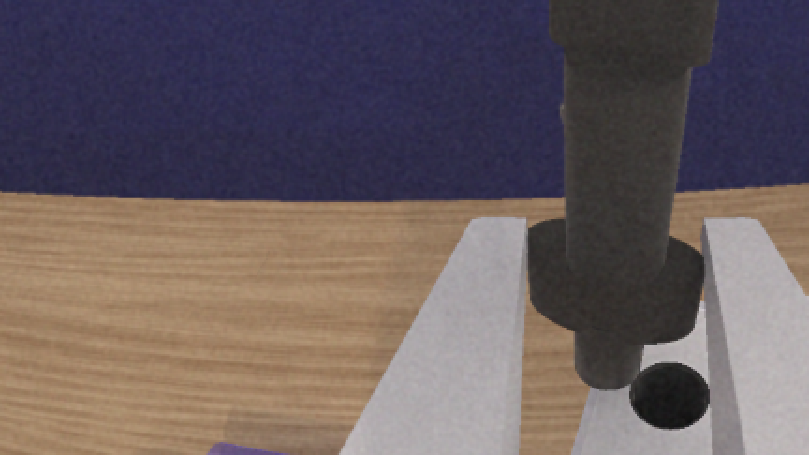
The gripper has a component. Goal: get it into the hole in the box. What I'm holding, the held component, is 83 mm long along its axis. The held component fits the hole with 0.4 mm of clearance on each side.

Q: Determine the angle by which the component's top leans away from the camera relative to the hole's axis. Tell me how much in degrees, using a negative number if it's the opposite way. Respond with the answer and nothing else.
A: -4
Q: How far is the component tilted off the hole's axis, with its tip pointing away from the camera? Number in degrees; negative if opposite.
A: 4
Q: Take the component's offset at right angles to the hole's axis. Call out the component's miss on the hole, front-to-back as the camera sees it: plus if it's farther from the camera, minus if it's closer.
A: +3.5 mm
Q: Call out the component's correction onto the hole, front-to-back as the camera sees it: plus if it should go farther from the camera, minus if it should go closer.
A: -3.5 mm
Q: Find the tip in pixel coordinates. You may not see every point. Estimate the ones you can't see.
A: (607, 362)
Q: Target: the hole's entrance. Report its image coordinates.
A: (669, 395)
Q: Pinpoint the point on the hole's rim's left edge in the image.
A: (633, 392)
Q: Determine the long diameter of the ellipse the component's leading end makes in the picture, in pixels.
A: 64
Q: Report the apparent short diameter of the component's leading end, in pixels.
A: 55
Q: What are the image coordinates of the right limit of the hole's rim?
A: (706, 397)
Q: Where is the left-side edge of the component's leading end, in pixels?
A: (575, 359)
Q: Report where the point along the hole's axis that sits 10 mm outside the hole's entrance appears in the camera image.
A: (675, 361)
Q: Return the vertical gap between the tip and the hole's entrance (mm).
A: 2.6
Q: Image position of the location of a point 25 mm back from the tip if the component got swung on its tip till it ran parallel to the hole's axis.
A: (611, 263)
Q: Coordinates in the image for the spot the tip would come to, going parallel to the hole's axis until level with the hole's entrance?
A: (607, 371)
